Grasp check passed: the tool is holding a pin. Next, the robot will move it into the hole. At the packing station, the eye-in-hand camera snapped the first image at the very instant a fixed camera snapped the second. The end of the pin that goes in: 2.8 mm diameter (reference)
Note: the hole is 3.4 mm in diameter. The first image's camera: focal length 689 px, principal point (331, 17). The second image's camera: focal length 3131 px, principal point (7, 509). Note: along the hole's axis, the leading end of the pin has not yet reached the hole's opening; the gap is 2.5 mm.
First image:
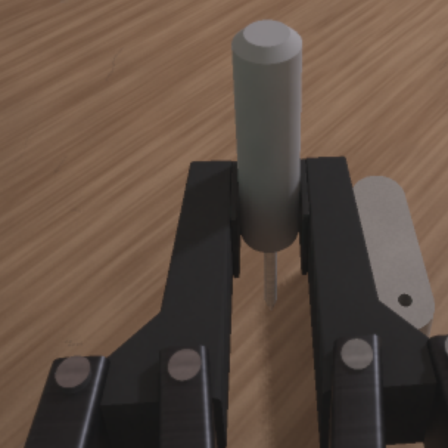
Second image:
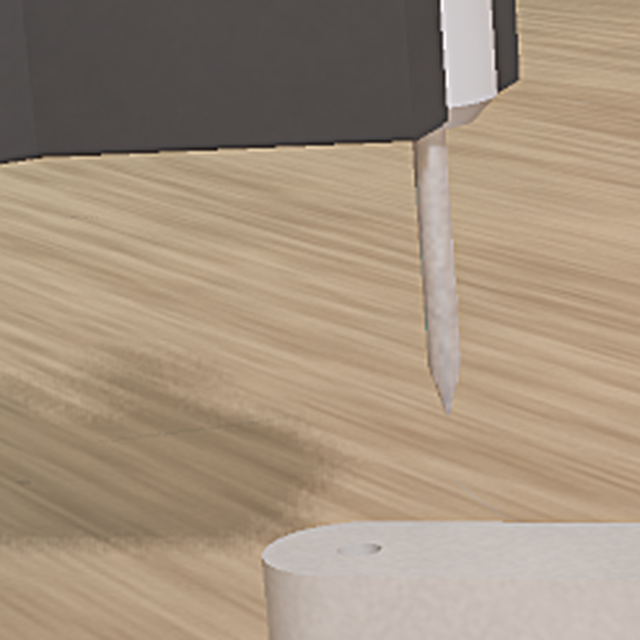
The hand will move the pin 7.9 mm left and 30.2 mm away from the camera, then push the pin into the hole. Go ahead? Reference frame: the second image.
No. That move goes the wrong way. Move the pin 7.9 mm left and 30.2 mm toward the camera. Then guide it straight in.
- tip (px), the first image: (271, 309)
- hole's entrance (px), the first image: (405, 300)
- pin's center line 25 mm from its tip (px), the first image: (270, 235)
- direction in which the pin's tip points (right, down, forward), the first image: [-0.04, 0.84, 0.54]
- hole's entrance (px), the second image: (359, 549)
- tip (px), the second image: (448, 413)
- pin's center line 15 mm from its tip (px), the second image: (435, 240)
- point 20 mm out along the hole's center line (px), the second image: (339, 293)
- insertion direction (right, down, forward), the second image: [0.11, 0.96, 0.26]
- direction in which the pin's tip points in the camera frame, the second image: [0.11, 0.96, 0.26]
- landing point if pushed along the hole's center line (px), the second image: (450, 442)
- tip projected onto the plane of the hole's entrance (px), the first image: (271, 316)
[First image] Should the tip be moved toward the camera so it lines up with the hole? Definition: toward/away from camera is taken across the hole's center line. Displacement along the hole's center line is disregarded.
no
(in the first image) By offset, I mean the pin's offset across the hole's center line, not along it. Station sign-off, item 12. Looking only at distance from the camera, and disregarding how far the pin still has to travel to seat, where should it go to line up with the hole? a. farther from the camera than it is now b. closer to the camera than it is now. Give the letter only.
a
